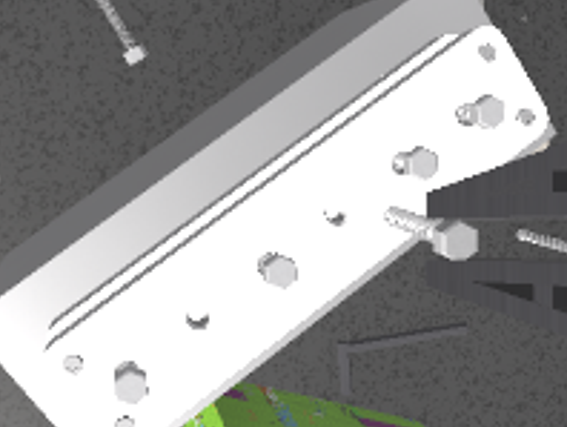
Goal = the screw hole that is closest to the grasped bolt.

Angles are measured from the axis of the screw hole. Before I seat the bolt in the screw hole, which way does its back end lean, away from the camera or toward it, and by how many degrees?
Away from the camera, by 2 degrees.
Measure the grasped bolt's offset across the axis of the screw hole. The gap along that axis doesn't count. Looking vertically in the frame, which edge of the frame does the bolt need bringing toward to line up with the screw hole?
The bottom edge
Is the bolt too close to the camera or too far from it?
Too far
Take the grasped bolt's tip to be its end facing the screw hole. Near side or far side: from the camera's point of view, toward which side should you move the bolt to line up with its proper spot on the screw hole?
Near side
